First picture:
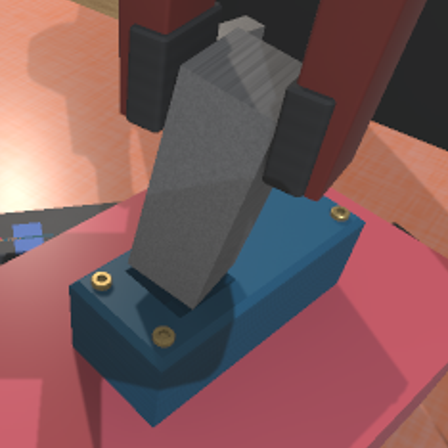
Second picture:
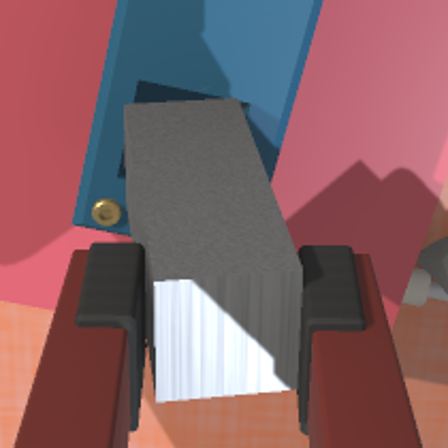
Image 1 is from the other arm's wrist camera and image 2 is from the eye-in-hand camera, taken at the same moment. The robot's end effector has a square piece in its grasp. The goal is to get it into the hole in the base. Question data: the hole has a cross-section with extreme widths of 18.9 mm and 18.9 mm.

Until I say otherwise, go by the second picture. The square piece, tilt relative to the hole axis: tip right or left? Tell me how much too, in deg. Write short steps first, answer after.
Tip at (181, 151)
30 mm back along its center line: (206, 251)
If it were straight, that would be at (172, 253)
The difference has a component of 33.4 px right
At about 7.11 px/mm, that's 33.4 / 7.11 = 4.7 mm
Its tail end leans asin(4.7 / 30) = 9° that way, so its tip points left
So: left, 9°
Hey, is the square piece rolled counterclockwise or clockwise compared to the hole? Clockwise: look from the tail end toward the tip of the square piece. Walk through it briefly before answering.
Across its tip, its midline runs from (124, 155) to (236, 148)
Matched to the hole, that would run from (125, 144) to (235, 158)
So it's rolled about 12° counterclockwise
So: counterclockwise
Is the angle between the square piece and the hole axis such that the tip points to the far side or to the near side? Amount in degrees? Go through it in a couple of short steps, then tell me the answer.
Tip at (181, 151)
30 mm back along its center line: (206, 251)
If it were straight, that would be at (172, 253)
The difference has a component of 3.3 px to the near side
At about 5.98 px/mm, that's 3.3 / 5.98 = 0.6 mm
Its tail end leans asin(0.6 / 30) = 1° that way, so its tip points to the far side
So: far side, 1°
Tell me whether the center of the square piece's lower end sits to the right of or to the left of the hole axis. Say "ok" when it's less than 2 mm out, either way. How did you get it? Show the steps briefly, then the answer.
Tip at (181, 151), hole at (182, 141)
Gap along the axis ≈ 3.8 mm
Pushed straight in, it lands at (182, 140)
Its miss has a component of 0.8 px left
Scale that way ≈ 5.98 px/mm
Offset = 0.8 / 5.98 = 0.1 mm
So: ok
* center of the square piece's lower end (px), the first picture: (182, 263)
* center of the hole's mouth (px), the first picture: (180, 275)
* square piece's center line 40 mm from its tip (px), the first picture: (237, 121)
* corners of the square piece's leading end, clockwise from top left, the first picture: (127, 263), (172, 221), (234, 263), (193, 309)
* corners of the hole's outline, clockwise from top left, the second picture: (138, 79), (251, 103), (225, 199), (116, 177)
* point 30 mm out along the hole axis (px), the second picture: (175, 239)
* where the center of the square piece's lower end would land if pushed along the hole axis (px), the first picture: (180, 274)
